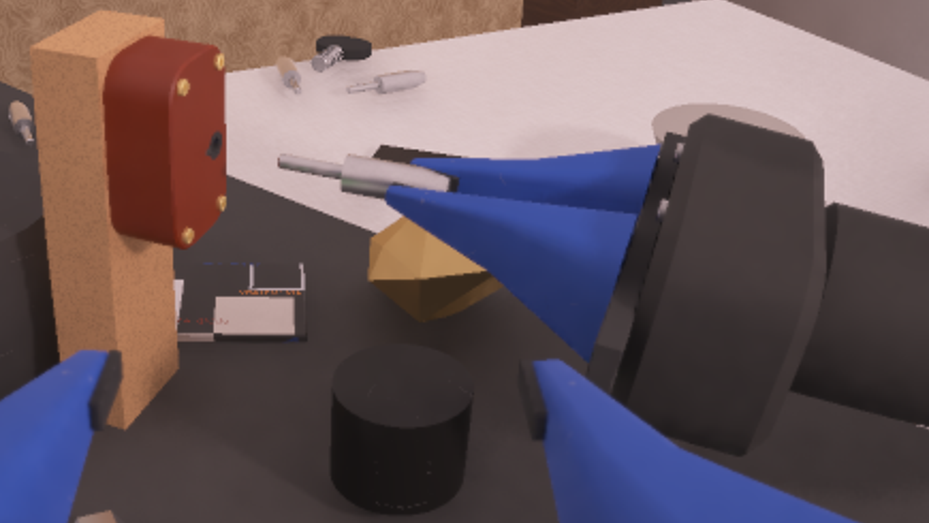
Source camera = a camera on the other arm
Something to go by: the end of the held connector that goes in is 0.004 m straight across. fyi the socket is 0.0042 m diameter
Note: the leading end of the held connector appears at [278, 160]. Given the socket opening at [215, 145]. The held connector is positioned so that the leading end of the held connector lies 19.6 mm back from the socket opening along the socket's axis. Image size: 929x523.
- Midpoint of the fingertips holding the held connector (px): [399, 179]
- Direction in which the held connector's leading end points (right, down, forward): [-0.96, -0.16, 0.21]
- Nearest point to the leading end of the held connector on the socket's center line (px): [282, 157]
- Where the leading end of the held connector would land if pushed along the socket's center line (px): [211, 147]

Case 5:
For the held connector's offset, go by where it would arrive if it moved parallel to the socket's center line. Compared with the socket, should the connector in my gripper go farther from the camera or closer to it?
It should go farther from the camera.

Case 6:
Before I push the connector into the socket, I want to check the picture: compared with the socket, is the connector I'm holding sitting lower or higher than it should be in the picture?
lower

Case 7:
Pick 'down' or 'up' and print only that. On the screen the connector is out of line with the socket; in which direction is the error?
down

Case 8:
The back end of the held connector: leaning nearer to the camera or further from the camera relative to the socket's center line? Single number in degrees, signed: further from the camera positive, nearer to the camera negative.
+6

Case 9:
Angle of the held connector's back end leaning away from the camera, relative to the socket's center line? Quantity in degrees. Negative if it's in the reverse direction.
+6
